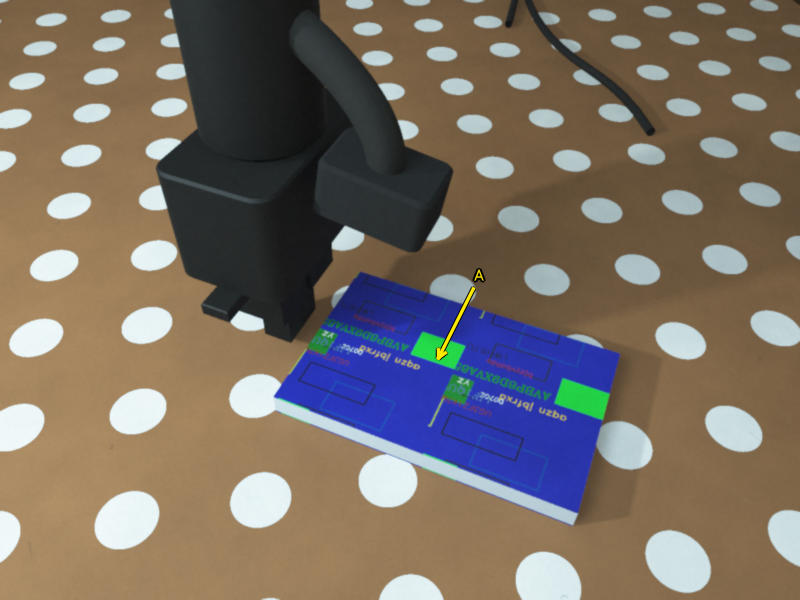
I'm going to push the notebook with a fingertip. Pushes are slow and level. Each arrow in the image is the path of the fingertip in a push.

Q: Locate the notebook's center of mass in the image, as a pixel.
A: (451, 381)
